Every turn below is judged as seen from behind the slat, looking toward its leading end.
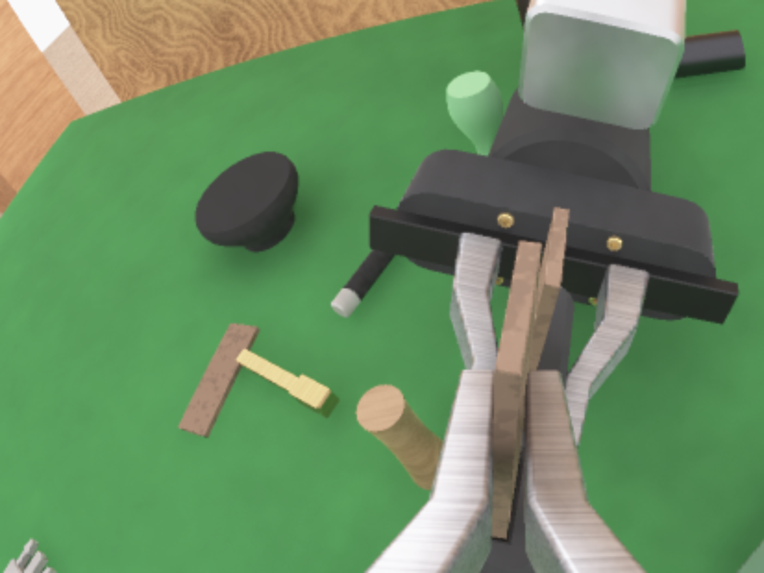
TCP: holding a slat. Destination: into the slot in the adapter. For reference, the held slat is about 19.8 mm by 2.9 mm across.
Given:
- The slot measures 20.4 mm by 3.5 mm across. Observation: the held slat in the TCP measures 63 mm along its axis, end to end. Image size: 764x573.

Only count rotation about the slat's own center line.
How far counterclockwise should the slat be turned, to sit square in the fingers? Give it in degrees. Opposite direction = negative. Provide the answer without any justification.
8
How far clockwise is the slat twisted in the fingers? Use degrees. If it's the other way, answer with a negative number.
8
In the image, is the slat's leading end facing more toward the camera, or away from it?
away
